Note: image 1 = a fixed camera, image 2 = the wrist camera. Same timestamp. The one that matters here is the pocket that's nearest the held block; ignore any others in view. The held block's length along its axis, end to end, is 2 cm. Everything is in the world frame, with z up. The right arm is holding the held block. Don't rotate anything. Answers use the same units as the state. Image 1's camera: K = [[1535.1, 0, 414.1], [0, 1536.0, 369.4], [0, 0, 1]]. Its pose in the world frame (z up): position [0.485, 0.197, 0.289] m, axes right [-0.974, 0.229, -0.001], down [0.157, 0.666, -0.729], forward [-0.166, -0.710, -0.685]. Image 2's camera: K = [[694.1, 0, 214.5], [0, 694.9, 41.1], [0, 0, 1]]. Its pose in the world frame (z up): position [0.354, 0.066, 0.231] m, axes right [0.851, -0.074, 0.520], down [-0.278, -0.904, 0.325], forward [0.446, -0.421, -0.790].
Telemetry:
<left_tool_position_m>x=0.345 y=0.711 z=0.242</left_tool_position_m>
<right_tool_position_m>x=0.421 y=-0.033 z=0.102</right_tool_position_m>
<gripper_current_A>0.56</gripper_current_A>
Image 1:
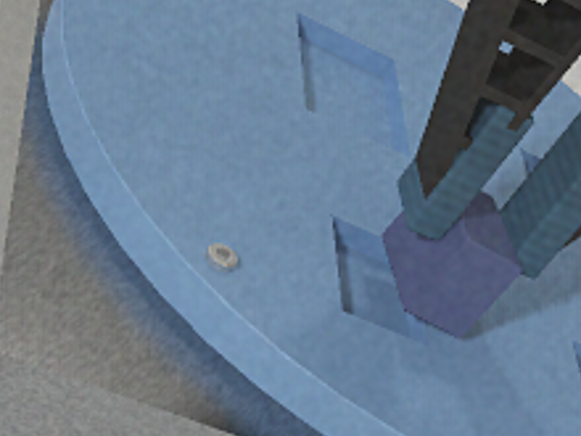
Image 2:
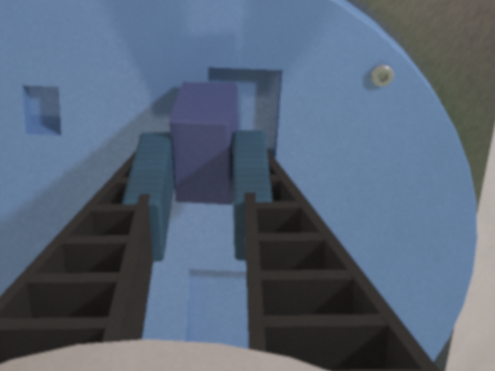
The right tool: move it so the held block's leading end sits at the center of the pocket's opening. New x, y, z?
x=0.429 y=-0.034 z=0.105
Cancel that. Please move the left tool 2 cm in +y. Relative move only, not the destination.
x=0.000 y=0.020 z=0.000
